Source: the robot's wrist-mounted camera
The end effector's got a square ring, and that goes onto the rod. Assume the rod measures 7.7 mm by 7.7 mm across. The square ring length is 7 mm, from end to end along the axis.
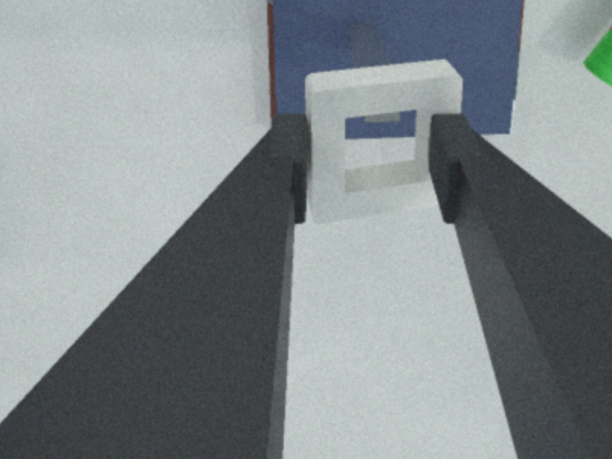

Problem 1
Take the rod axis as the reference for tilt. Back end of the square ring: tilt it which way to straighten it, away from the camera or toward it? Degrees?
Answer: Toward the camera, 3°
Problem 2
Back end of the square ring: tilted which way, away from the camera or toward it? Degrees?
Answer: Away from the camera, 3°
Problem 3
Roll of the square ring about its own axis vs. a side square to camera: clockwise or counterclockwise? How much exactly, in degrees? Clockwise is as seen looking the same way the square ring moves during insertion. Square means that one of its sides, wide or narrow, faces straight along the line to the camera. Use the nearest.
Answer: clockwise, 24 deg
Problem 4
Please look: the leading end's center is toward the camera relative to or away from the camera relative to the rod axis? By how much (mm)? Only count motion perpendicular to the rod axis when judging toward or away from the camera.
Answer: toward, 1.4 mm
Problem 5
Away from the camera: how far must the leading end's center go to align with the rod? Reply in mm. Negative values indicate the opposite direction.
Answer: +1.4
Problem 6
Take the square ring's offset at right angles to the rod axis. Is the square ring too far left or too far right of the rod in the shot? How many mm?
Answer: Left, 2.4 mm
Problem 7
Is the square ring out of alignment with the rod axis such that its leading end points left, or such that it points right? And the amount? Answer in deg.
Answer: left, 8 deg
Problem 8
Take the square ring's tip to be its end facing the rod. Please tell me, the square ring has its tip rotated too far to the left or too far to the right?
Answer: Too far to the left.
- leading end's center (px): (376, 130)
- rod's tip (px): (382, 106)
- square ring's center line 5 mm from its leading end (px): (384, 145)
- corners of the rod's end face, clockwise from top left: (365, 90), (400, 89), (399, 121), (364, 122)
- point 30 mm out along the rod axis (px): (410, 205)
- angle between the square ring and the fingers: 12 deg
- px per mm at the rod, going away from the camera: 4.0
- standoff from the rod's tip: 9.8 mm
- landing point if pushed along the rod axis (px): (370, 103)
